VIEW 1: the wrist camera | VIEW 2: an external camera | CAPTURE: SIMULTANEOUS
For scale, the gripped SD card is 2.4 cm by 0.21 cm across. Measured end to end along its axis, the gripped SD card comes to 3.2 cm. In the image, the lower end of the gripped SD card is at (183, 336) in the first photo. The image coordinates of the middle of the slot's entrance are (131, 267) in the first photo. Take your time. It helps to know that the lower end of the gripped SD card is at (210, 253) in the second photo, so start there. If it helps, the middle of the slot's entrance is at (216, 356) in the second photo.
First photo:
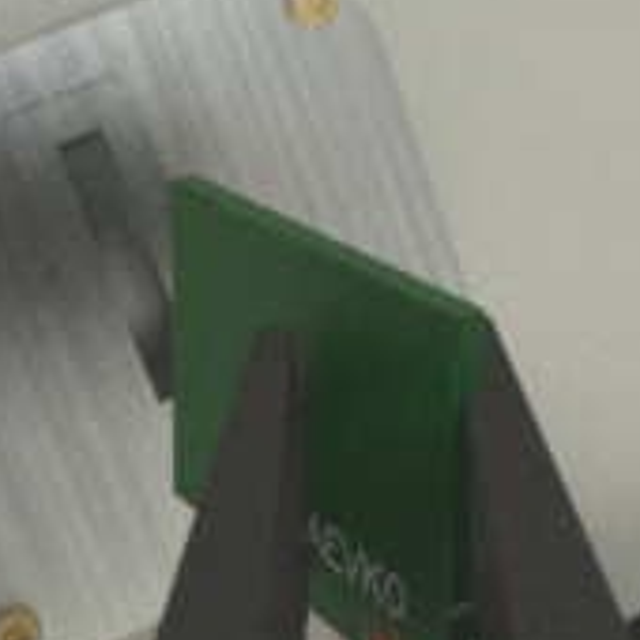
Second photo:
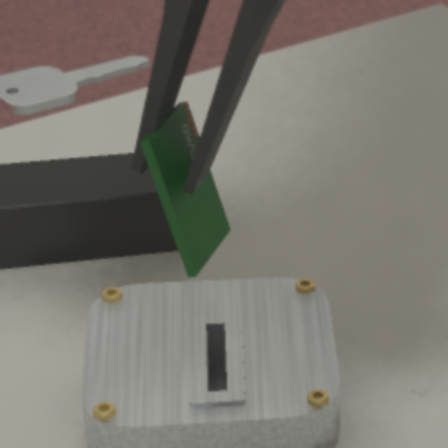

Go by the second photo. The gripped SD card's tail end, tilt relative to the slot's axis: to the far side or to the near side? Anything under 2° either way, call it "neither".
far side

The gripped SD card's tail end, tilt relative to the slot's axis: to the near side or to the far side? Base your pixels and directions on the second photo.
far side
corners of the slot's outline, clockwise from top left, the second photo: (206, 323), (224, 323), (227, 390), (207, 391)
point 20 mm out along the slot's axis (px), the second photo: (212, 285)
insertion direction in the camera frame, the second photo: [-0.07, 0.83, 0.56]

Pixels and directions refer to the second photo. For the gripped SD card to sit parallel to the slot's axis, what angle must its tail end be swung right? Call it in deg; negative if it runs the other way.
15

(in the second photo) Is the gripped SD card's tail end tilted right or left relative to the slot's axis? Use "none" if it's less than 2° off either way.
left
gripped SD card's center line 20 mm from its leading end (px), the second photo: (182, 171)
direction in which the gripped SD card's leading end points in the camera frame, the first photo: [-0.56, -0.21, 0.80]
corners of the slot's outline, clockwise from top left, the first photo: (54, 144), (101, 126), (203, 384), (159, 404)
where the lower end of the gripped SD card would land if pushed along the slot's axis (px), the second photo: (216, 359)
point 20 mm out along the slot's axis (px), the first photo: (166, 319)
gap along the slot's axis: 29.5 mm

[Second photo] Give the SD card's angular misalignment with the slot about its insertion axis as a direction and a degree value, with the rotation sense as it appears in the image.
clockwise 18 deg

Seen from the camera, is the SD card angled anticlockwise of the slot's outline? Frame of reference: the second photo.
No
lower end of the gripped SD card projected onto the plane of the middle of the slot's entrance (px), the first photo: (127, 257)
